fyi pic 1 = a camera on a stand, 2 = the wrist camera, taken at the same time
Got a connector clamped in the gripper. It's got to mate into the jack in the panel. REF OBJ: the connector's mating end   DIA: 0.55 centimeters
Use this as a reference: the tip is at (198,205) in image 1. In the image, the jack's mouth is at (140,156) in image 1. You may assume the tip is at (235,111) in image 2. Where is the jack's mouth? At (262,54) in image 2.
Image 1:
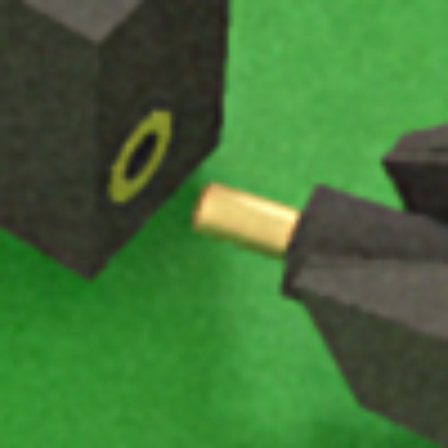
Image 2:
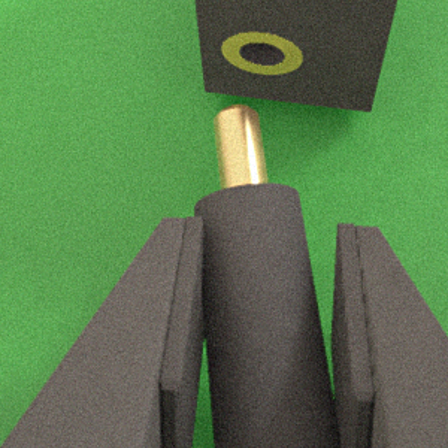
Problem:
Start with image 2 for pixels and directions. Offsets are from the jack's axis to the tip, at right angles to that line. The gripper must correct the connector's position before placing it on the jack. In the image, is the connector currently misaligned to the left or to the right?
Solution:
To the left
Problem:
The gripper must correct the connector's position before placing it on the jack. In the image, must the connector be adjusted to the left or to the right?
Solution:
To the right
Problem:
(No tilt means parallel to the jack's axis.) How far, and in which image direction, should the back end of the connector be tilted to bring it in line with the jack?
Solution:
15° to the left
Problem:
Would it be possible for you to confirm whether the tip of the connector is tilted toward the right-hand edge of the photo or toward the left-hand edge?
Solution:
It is tilted toward the left-hand edge.
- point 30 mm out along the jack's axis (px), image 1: (384,298)
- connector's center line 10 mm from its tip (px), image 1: (291,236)
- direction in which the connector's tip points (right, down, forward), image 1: [-0.92, -0.30, 0.26]
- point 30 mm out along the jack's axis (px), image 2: (227,304)
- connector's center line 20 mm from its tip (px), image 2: (257,288)
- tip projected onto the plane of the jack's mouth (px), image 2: (244,48)
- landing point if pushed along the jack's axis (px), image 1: (127,164)
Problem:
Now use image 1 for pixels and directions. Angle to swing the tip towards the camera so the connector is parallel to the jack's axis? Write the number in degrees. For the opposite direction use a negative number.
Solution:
-10
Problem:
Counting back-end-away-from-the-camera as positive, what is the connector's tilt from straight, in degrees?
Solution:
10 degrees
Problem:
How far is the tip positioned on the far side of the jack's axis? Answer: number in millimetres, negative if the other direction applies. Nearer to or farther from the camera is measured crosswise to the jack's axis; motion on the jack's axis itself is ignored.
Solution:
-2.0
